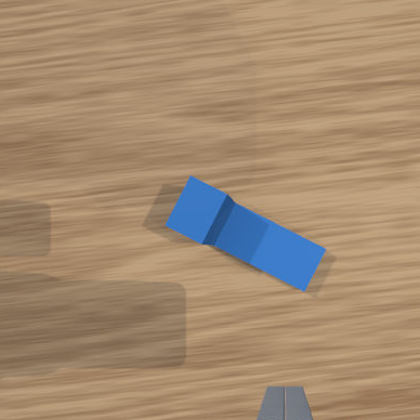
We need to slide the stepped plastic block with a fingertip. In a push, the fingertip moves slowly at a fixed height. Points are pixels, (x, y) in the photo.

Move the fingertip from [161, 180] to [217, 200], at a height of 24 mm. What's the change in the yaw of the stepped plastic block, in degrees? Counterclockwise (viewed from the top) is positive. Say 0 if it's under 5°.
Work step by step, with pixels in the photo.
In the photo, it goes mostly right.
The center of mass is at [235, 229].
The push's line passes above the center of mass.
Pushing right, above the center of mass, turns it clockwise.
Answer: -22
